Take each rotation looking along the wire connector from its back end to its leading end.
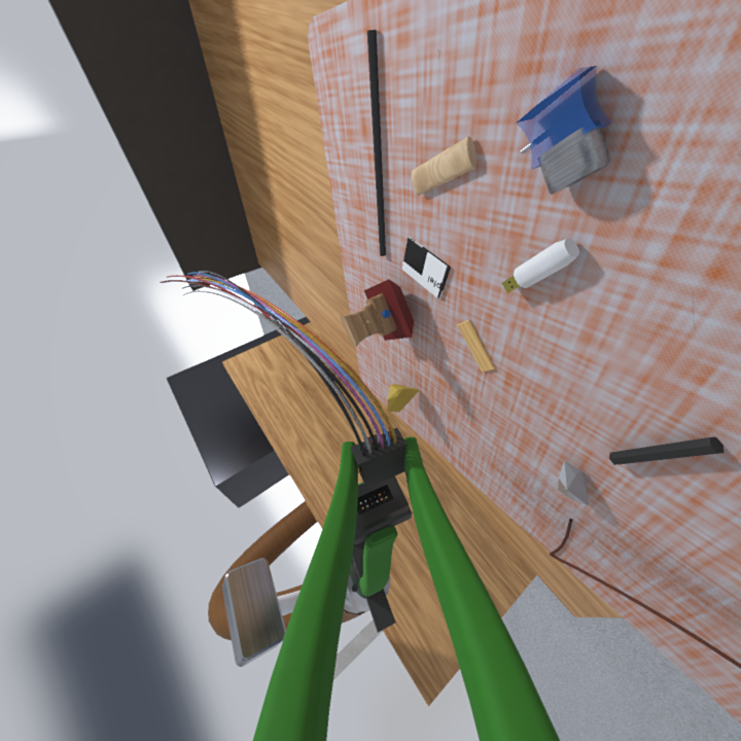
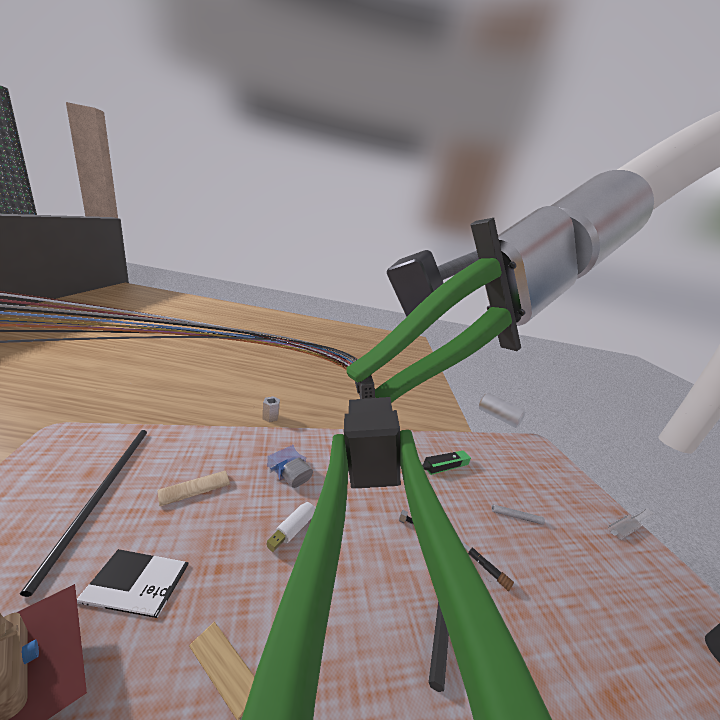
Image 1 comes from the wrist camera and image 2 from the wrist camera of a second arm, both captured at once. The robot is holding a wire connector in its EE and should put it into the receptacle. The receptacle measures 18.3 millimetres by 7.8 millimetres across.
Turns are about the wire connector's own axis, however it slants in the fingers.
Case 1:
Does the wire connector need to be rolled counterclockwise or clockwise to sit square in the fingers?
Clockwise
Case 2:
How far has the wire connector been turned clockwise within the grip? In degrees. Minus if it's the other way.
-20
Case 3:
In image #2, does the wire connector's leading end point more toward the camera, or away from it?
Toward
